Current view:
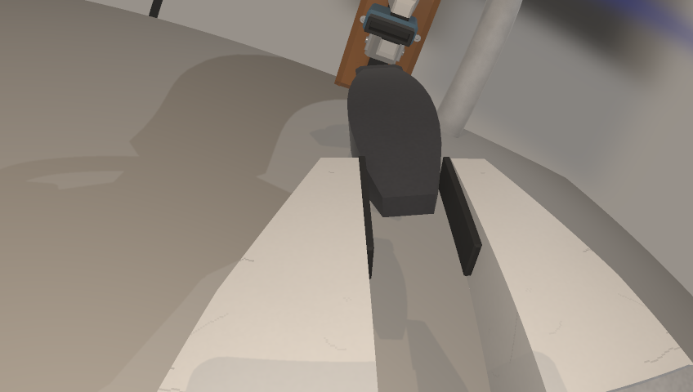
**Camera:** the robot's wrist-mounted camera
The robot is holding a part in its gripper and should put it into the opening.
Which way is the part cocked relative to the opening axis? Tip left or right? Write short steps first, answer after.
Tip at [377, 68]
50 mm back along its center line: [395, 141]
If it were straight, that would be at [362, 128]
The difference has a component of 32.8 px right
At about 4.01 px/mm, that's 32.8 / 4.01 = 8.2 mm
Its tail end leans asin(8.2 / 50) = 9° that way, so its tip points left
=> left
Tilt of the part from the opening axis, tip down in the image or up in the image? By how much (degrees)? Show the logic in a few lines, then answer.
Tip at [377, 68]
50 mm back along its center line: [395, 141]
If it were straight, that would be at [362, 128]
The difference has a component of 11.7 px down in the image
At about 3.56 px/mm, that's 11.7 / 3.56 = 3.3 mm
Its tail end leans asin(3.3 / 50) = 4° that way, so its tip points up in the image
=> up, 4 degrees
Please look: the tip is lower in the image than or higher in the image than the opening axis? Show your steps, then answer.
Tip at [377, 68], opening at [389, 31]
Gap along the axis ≈ 25.2 mm
Pushed straight in, it lands at [382, 50]
Its miss has a component of 19.5 px down in the image
Scale that way ≈ 2.29 px/mm
Offset = 19.5 / 2.29 = 8.5 mm
=> lower
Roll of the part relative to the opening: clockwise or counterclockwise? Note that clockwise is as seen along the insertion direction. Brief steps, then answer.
Across its tip, its midline runs from [360, 69] to [395, 67]
Matched to the opening, that would run from [361, 63] to [394, 72]
So it's rolled about 21° counterclockwise
=> counterclockwise
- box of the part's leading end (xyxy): [360, 64, 395, 72]
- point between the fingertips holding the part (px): [402, 171]
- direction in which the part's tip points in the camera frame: [-0.02, -0.64, 0.77]
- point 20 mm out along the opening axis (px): [386, 42]
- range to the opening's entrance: 16.6 cm
